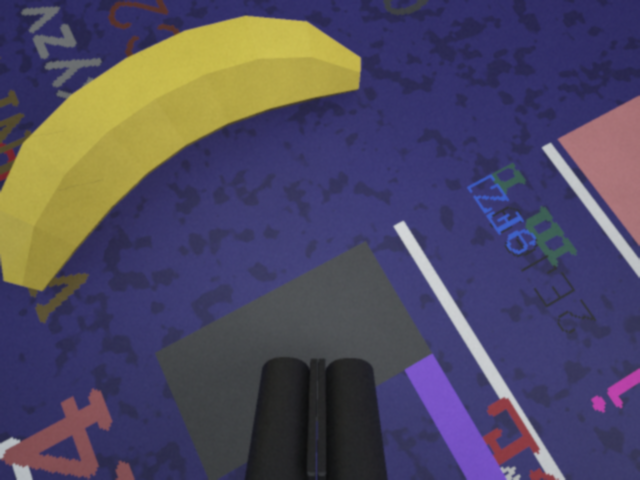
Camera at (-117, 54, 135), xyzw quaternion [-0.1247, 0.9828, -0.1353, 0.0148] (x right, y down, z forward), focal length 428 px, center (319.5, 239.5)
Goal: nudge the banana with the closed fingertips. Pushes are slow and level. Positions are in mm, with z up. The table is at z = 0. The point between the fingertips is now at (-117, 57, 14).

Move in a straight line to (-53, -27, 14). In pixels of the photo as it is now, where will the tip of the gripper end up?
(192, 63)

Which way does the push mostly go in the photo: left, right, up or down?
up

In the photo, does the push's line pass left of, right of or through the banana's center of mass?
Right of it

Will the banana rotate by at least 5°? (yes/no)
yes

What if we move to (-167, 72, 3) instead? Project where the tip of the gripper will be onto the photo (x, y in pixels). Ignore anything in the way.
(476, 470)

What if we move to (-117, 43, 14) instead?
(330, 320)

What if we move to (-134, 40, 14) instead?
(390, 324)
